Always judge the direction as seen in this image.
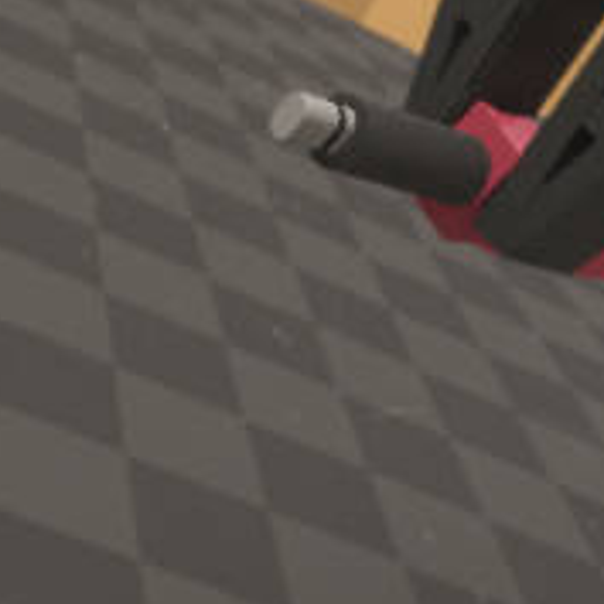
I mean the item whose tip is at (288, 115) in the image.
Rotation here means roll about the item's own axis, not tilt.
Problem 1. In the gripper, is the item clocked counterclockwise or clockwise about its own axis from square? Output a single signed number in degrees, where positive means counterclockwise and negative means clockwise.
-9
